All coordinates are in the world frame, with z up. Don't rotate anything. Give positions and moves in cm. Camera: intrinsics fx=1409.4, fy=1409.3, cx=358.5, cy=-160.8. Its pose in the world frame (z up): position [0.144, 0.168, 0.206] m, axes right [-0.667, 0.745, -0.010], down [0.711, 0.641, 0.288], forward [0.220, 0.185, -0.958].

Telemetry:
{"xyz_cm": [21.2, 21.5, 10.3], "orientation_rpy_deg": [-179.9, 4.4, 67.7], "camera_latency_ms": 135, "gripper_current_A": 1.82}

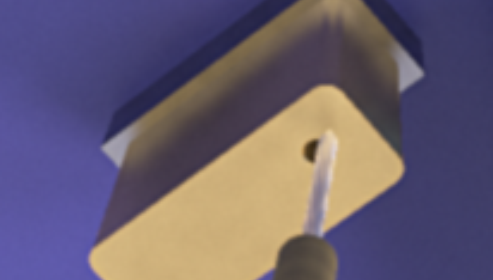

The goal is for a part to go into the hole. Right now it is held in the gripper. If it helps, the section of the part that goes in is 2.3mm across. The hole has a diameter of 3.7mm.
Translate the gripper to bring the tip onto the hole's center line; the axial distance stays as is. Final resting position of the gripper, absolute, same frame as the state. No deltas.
[21.6, 21.6, 10.3]

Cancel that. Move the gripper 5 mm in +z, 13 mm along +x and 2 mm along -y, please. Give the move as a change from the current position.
[1.3, -0.2, 0.5]
